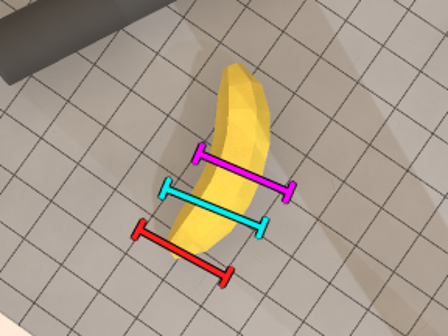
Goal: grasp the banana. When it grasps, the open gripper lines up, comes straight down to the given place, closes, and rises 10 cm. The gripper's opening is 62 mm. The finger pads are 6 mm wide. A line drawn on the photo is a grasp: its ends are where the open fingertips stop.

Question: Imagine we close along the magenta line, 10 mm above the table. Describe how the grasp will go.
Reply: It's held firmly, and lifts cleanly.
